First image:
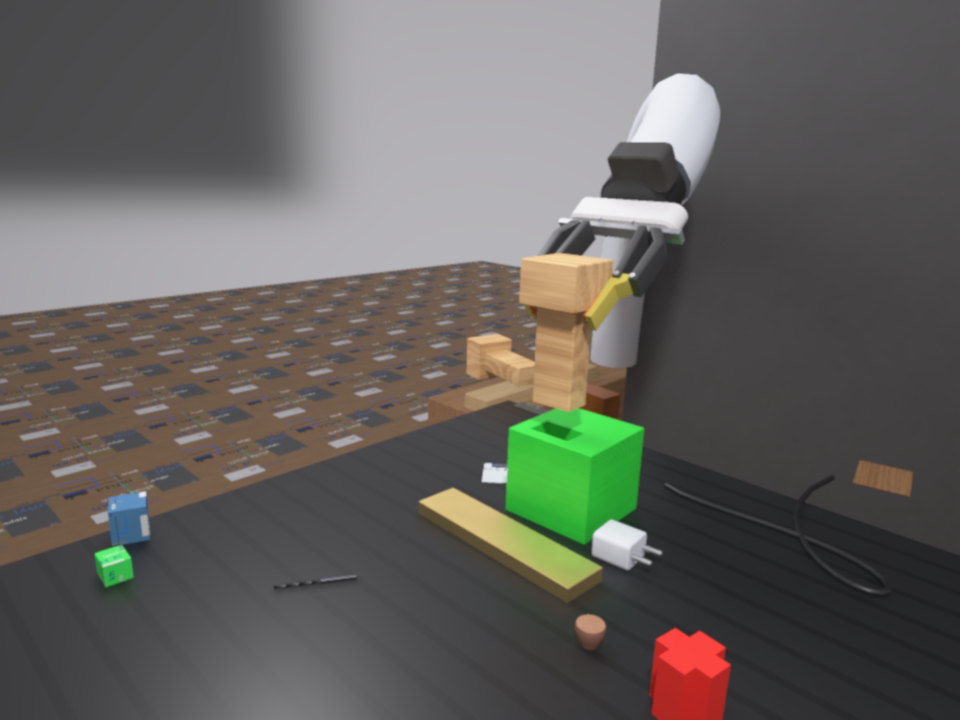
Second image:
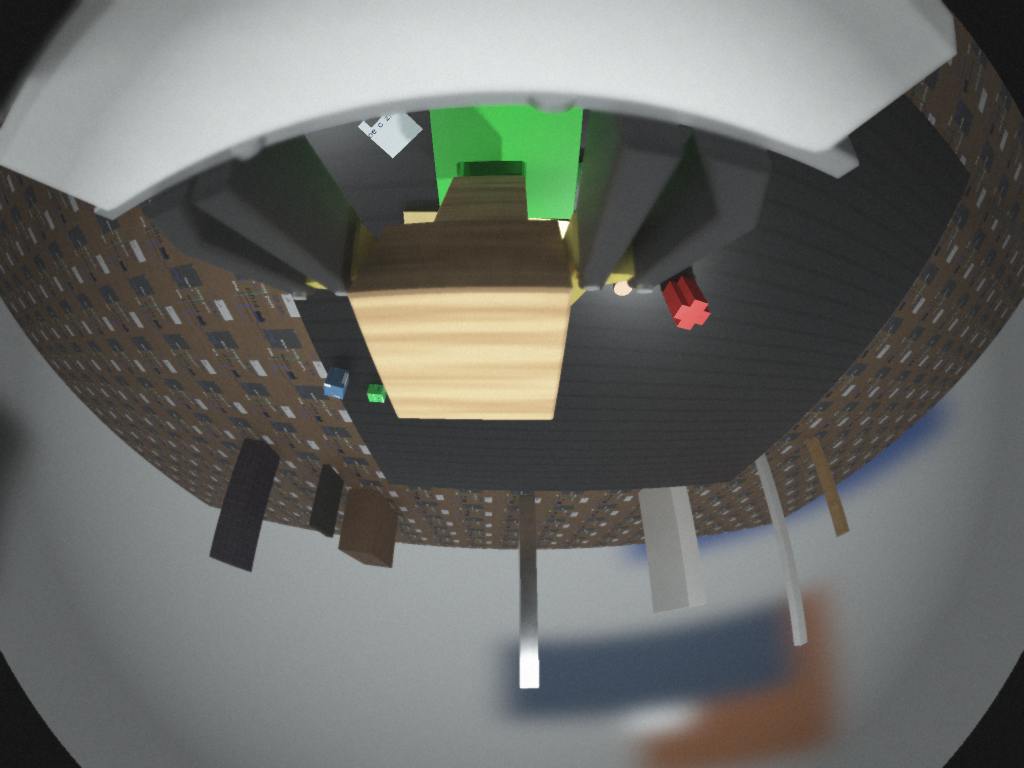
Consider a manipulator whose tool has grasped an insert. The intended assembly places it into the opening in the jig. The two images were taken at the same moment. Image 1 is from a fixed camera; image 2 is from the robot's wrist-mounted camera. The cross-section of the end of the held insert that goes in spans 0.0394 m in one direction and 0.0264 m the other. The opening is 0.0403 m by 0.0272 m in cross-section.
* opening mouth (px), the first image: [557, 430]
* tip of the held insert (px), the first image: [558, 402]
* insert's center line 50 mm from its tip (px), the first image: [562, 348]
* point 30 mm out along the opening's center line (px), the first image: [559, 398]
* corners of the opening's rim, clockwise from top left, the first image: [530, 428], [548, 420], [584, 432], [567, 440]
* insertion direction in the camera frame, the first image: [-0.03, 0.96, 0.28]
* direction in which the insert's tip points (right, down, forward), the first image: [-0.03, 0.96, 0.27]
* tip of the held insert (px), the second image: [489, 197]
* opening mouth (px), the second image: [491, 181]
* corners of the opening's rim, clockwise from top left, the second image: [457, 162], [524, 161], [524, 201], [460, 202]
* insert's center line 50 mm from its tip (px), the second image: [482, 238]
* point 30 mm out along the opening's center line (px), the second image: [489, 199]
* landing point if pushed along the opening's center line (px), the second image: [491, 182]
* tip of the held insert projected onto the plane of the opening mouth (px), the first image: [557, 430]
